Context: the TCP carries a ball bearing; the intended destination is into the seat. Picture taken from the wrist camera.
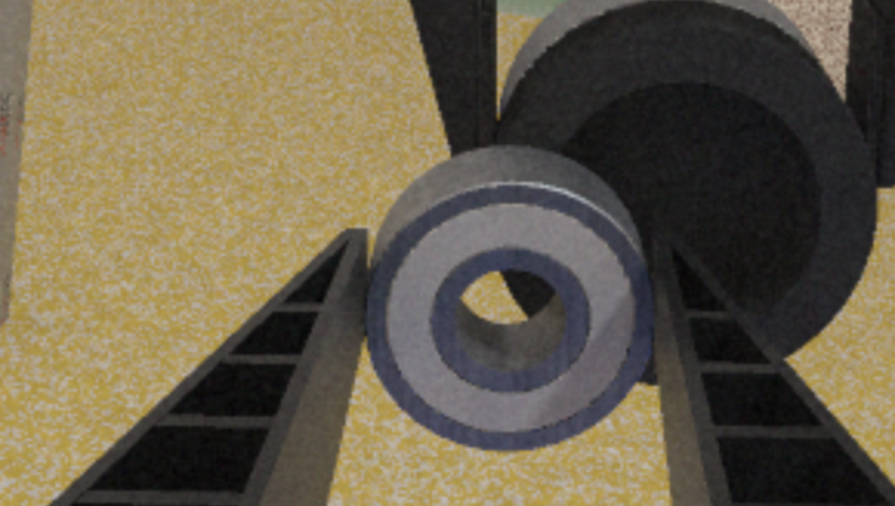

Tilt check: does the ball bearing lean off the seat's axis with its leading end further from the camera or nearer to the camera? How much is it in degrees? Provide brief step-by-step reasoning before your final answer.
Leading end at [507, 275]
10 mm back along its center line: [510, 312]
If it were straight, that would be at [504, 314]
The difference has a component of 2.0 px nearer to the camera
At about 7.8 px/mm, that's 2.0 / 7.8 = 0.3 mm
Its tail end leans asin(0.3 / 10) = 2° that way, so its leading end points further from the camera
=> 2 deg further

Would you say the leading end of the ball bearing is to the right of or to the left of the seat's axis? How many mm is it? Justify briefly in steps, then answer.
Leading end at [507, 275], seat at [682, 213]
Gap along the axis ≈ 4.7 mm
Pushed straight in, it lands at [508, 258]
Its miss has a component of 176.4 px to the left
Scale that way ≈ 7.93 px/mm
Offset = 176.4 / 7.93 = 22.2 mm
=> 22.2 mm left

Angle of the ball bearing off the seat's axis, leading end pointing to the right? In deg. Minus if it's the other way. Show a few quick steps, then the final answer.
Leading end at [507, 275]
10 mm back along its center line: [510, 312]
If it were straight, that would be at [504, 314]
The difference has a component of 5.7 px to the right
At about 8.56 px/mm, that's 5.7 / 8.56 = 0.7 mm
Its tail end leans asin(0.7 / 10) = 4° that way, so its leading end points to the left
=> -4

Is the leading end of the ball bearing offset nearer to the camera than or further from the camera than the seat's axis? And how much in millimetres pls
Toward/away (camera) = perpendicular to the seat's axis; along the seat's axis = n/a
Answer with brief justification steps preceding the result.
Leading end at [507, 275], seat at [682, 213]
Gap along the axis ≈ 4.7 mm
Pushed straight in, it lands at [508, 258]
Its miss has a component of 34.7 px further from the camera
Scale that way ≈ 7.31 px/mm
Offset = 34.7 / 7.31 = 4.7 mm
=> 4.7 mm further

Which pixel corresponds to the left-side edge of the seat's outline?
[544, 221]

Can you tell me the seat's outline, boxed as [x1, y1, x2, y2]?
[544, 83, 821, 338]

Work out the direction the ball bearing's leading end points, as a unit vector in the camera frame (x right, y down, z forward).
[-0.04, -0.22, 0.97]

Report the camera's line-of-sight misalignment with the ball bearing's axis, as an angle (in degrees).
25
